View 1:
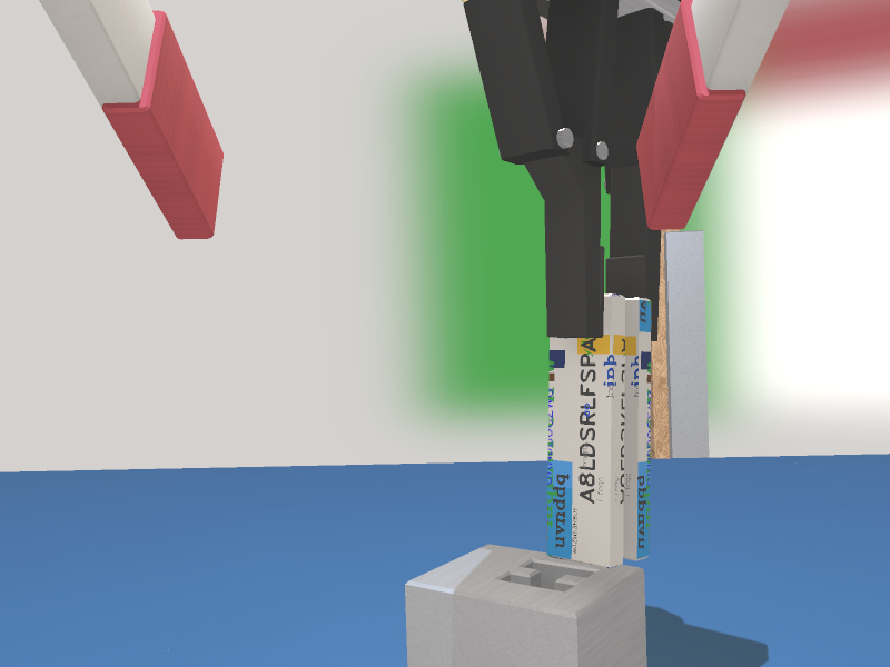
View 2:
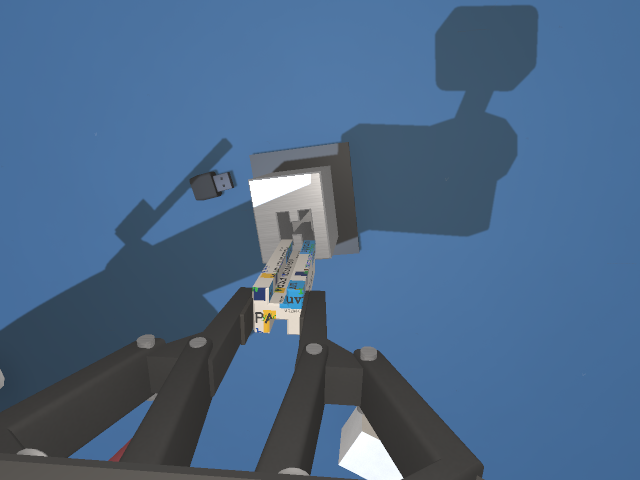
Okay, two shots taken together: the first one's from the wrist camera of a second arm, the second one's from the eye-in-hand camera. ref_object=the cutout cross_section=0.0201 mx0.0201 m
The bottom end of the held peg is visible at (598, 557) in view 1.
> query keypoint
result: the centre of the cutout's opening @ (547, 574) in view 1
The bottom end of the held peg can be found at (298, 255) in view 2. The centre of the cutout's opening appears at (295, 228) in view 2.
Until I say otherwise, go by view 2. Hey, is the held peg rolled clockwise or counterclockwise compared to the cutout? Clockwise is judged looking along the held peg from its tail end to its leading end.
Clockwise
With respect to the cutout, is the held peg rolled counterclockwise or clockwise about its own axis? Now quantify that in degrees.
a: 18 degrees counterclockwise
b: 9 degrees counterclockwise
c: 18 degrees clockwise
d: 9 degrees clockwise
d
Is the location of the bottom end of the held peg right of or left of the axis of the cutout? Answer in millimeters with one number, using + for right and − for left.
2.8
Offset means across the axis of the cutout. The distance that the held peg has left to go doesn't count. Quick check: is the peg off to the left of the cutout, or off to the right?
It's off to the right.
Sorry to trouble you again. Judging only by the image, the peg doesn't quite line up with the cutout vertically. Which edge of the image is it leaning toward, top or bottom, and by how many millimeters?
Bottom, 14.6 mm
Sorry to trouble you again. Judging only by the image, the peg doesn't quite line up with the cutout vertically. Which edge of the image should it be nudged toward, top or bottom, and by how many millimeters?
Top, 14.6 mm
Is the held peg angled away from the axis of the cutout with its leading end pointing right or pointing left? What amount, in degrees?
5 degrees left
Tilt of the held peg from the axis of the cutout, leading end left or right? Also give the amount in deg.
5 degrees left
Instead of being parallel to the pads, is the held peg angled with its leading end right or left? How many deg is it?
0 degrees
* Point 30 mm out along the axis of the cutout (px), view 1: (544, 465)
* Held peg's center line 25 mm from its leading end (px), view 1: (599, 462)
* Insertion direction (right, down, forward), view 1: [0.03, 1.00, 0.02]
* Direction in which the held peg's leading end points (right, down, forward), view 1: [-0.02, 1.00, -0.04]
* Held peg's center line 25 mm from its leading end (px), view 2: (292, 271)
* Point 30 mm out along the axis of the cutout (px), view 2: (283, 242)
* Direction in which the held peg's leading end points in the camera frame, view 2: [0.06, -0.27, 0.96]
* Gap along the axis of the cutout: 6.5 mm
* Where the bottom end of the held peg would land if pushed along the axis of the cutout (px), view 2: (300, 252)
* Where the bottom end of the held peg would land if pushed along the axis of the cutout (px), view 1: (598, 581)
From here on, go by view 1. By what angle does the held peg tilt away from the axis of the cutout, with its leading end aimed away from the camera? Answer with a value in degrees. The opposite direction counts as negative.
-4
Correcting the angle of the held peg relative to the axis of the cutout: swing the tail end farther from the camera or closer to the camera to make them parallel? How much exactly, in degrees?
4 degrees closer
